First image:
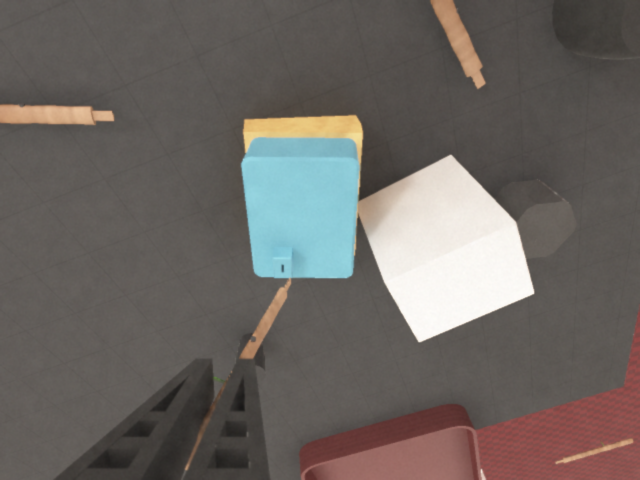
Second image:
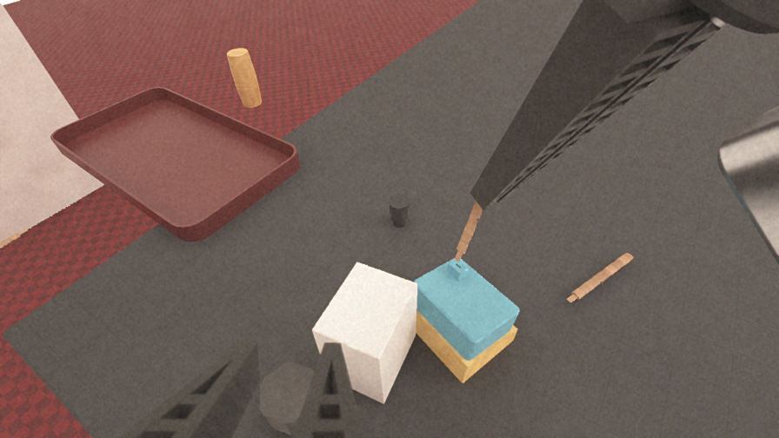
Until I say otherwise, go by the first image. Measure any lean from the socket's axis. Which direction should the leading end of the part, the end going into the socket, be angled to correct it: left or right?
left
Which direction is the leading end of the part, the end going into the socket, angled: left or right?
right
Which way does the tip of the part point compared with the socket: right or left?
Right
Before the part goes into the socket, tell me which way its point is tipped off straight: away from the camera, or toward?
Toward
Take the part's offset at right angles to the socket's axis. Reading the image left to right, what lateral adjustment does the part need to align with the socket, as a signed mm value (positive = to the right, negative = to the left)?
-3 mm
